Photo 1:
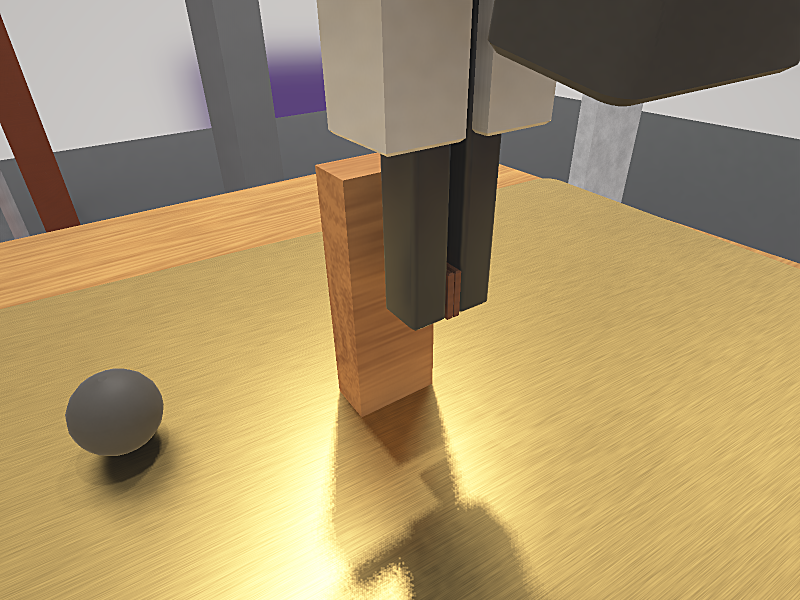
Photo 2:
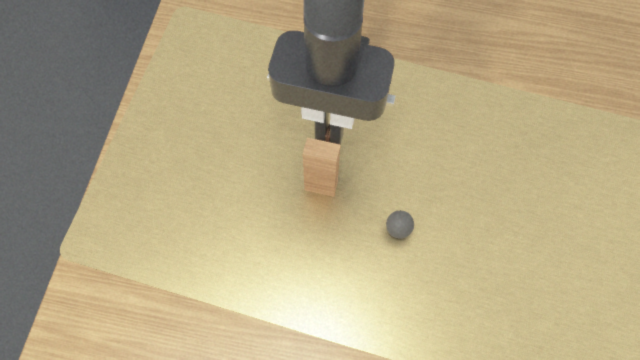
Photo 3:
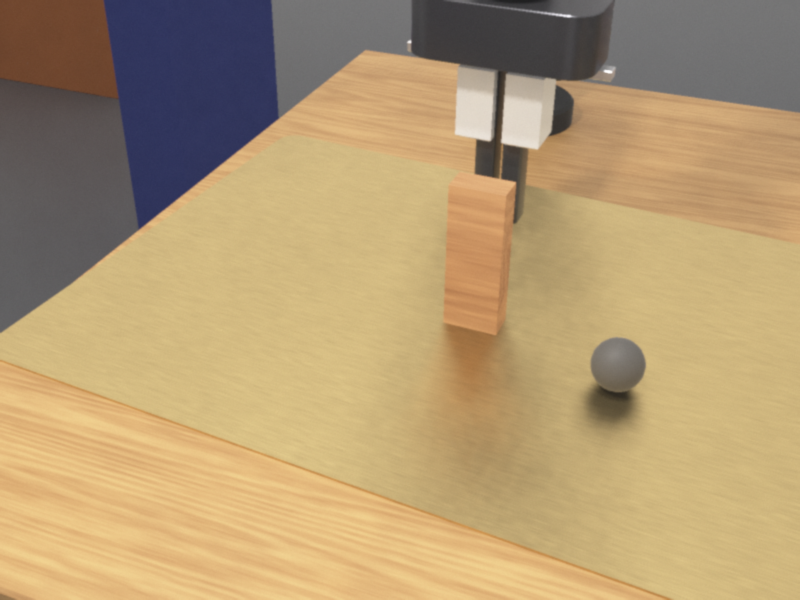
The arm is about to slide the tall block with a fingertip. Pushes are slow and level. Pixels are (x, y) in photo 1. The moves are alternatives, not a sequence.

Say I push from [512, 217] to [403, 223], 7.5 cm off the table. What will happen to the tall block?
It starts to tip over.

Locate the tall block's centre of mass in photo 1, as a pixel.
[382, 289]

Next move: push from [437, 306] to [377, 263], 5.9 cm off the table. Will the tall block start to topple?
Yes.
